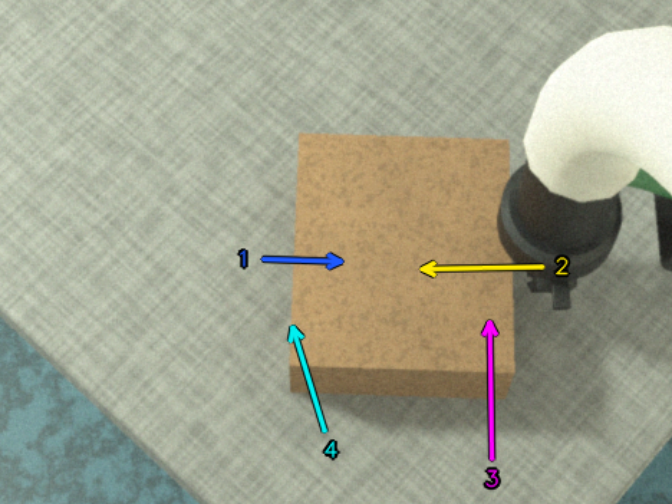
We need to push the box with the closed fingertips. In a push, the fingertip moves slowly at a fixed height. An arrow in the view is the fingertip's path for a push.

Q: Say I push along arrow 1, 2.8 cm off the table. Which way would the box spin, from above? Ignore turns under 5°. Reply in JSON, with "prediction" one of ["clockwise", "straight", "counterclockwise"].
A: {"prediction": "straight"}
